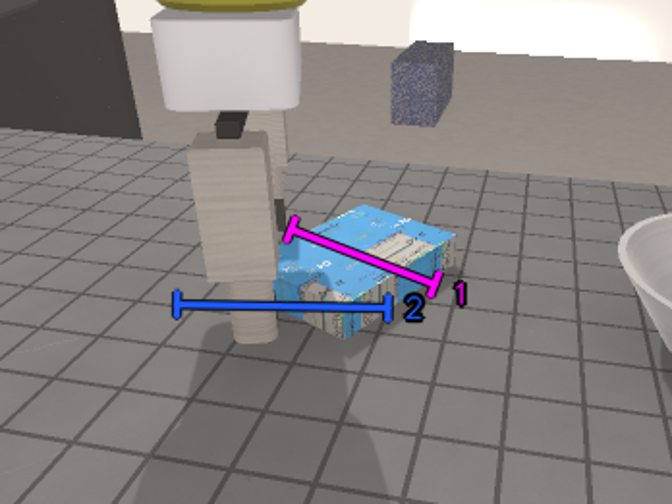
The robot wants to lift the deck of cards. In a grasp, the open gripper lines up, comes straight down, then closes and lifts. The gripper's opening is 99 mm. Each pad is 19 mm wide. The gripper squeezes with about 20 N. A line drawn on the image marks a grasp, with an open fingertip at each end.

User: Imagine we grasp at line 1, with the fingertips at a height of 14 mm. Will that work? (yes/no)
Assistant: yes
